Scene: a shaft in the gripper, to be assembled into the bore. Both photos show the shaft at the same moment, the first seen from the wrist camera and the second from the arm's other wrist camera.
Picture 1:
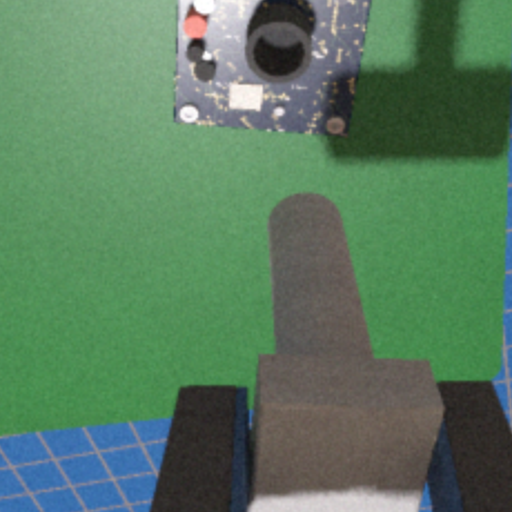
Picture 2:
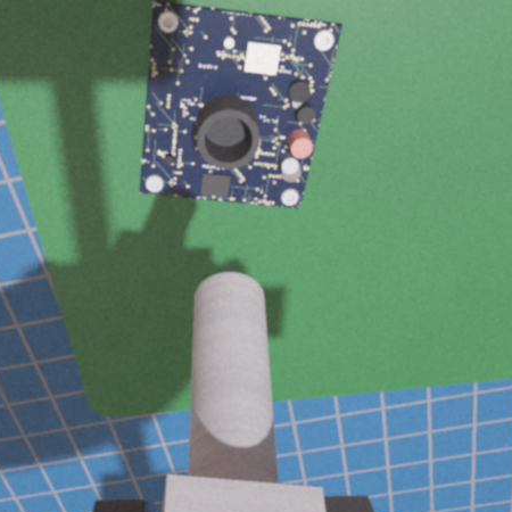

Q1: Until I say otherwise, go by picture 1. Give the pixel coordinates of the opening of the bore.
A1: (278, 53)
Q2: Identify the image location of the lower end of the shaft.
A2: (304, 220)
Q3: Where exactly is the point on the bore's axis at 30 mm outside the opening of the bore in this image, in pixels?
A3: (280, 97)
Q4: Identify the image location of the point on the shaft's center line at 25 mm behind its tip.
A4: (314, 288)
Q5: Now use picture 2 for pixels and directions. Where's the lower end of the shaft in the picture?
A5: (229, 294)
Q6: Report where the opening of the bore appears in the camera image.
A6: (228, 140)
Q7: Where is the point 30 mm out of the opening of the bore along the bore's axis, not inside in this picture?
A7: (233, 178)
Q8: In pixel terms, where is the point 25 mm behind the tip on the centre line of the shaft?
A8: (230, 373)
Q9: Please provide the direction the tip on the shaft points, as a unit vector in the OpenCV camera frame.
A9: [0.02, -0.67, 0.74]
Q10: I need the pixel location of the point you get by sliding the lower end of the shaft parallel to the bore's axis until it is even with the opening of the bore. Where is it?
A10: (215, 144)
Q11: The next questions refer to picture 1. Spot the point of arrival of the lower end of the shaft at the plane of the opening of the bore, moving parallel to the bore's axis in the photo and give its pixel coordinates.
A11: (293, 49)
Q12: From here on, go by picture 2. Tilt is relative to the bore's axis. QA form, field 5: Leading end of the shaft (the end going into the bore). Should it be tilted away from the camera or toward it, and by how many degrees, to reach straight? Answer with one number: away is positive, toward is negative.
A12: 6.0°
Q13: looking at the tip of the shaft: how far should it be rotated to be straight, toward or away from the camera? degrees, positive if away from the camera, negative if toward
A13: +6.0°
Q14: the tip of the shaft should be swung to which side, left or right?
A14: left
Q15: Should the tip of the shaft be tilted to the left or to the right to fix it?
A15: The tip should be tilted to the left.
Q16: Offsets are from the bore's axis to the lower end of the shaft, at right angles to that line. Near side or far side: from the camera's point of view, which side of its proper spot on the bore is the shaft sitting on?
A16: Far side
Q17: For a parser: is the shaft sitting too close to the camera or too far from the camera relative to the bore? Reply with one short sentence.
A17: It is too far from the camera.
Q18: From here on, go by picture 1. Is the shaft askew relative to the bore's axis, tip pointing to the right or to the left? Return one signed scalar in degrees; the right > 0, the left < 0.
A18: -2.3
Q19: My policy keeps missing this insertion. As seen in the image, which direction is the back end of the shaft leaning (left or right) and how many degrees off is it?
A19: Right, 2.3 degrees
